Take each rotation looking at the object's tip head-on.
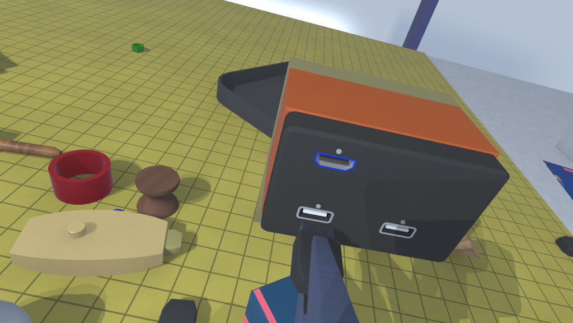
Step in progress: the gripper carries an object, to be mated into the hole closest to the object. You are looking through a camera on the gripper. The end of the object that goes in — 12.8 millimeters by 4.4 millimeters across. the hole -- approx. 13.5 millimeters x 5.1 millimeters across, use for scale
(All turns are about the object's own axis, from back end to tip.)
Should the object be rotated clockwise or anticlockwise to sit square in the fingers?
clockwise

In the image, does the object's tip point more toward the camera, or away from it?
away
